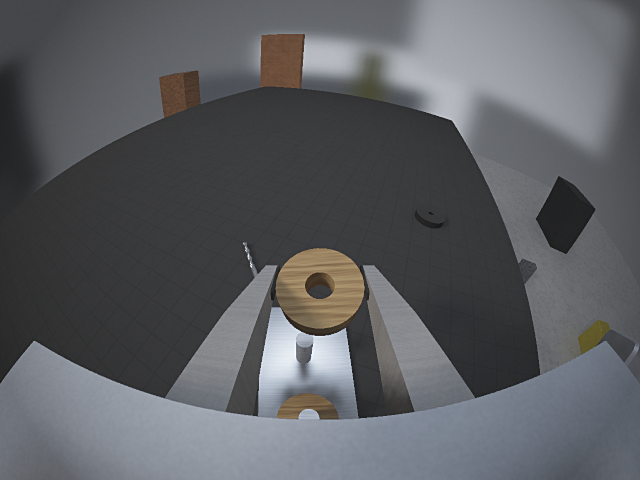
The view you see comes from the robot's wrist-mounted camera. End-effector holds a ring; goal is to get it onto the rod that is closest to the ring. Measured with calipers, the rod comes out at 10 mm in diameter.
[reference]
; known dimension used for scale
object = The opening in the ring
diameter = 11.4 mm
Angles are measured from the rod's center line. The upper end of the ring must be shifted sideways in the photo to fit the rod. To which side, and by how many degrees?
Right, 4°
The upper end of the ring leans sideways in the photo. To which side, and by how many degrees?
Left, 4°
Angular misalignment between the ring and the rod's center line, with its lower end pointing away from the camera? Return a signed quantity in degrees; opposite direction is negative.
13
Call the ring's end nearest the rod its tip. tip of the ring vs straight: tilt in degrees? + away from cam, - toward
+13°
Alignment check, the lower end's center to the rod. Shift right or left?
left
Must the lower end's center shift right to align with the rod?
no
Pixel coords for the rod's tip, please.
[304, 339]
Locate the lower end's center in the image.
[320, 297]
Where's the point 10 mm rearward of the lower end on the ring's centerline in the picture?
[320, 287]
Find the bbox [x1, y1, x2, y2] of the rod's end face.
[295, 331, 313, 347]
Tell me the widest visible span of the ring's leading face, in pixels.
80 px
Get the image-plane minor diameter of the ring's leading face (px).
73 px
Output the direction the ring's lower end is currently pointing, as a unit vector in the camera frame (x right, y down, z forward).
[0.01, 0.58, 0.81]
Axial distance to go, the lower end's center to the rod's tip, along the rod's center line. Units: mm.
43.0 mm
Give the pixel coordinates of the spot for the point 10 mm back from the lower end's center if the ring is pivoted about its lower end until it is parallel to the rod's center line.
[322, 282]
